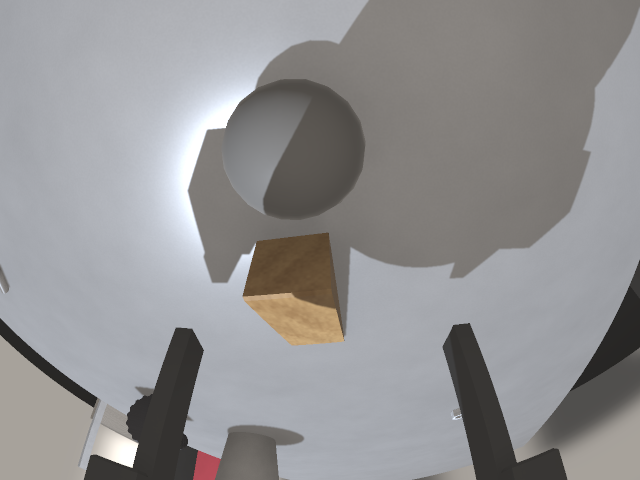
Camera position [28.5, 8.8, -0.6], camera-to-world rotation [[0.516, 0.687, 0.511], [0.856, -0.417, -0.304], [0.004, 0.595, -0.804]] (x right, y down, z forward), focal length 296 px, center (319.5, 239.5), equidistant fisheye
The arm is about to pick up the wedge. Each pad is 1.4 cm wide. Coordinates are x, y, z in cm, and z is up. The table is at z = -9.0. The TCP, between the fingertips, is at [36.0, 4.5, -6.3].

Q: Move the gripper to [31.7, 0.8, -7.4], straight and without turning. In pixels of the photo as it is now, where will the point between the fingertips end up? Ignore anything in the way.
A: [172, 283]

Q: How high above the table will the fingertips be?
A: 1.6 cm

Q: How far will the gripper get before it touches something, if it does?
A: About 4.4 cm

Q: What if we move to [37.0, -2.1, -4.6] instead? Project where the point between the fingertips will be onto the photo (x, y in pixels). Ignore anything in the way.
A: [208, 419]

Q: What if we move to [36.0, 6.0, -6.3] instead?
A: [364, 329]
